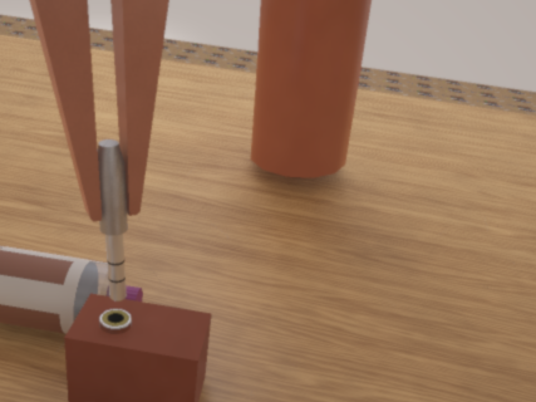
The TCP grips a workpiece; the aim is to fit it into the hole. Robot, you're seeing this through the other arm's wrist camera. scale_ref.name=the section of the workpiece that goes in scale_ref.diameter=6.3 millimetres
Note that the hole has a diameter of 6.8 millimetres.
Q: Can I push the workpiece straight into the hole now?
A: No. Swing the workpiece's tail end 2.8 degrees right, pivoting on its tip. Shift the workpiece 1.0 mm left and 3.0 mm to the far side. Then push it straight in.
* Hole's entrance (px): (115,318)
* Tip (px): (118,297)
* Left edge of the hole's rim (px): (106,318)
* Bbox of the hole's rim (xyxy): [107, 312, 124, 323]
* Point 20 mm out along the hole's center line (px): (115,275)
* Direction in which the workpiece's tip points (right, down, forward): [-0.03, 0.83, 0.55]
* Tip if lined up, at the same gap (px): (115,293)
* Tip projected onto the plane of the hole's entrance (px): (118,322)
